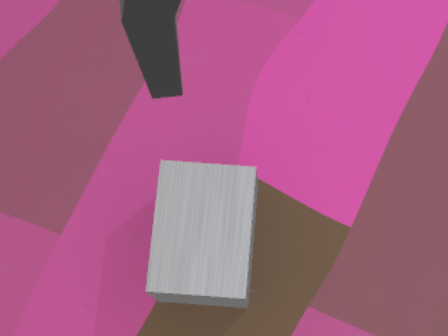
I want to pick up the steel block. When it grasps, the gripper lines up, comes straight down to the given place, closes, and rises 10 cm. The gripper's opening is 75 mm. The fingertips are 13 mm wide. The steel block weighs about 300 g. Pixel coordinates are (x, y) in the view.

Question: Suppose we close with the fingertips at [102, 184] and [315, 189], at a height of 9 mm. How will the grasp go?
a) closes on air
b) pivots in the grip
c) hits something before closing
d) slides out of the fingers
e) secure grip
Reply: e
